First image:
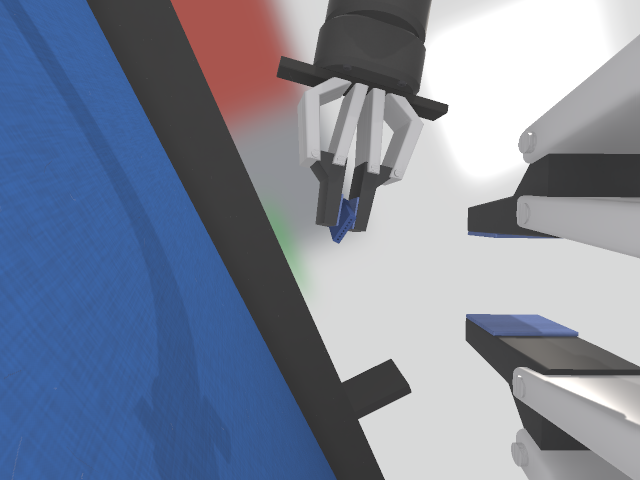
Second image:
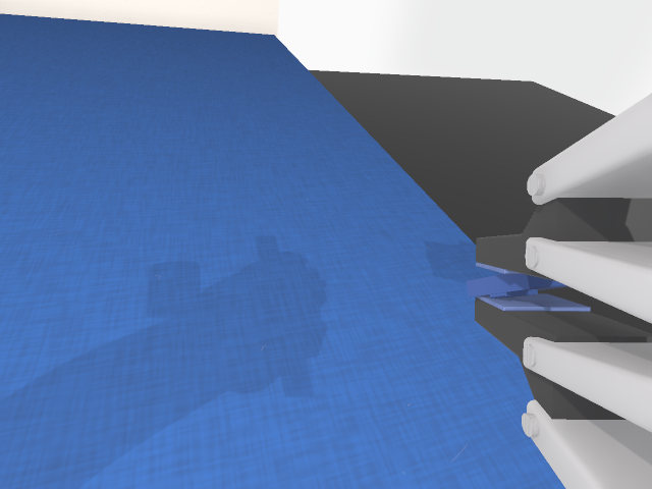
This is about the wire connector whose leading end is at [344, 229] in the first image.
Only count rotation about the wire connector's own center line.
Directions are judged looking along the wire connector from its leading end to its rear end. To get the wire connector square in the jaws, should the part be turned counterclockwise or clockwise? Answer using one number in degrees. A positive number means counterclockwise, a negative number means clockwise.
16

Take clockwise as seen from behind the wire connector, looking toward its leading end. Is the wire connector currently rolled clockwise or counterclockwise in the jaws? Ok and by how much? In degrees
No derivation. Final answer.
Counterclockwise, 16°

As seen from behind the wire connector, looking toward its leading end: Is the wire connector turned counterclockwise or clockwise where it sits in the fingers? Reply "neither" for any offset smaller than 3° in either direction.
Counterclockwise
